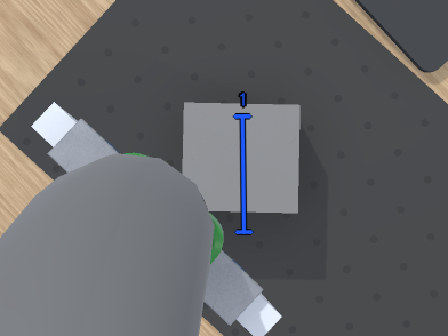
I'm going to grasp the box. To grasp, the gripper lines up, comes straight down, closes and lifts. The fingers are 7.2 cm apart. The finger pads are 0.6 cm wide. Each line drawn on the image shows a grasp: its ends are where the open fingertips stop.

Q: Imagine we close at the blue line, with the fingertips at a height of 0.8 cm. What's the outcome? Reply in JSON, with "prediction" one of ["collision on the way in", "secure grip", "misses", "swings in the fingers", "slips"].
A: {"prediction": "collision on the way in"}
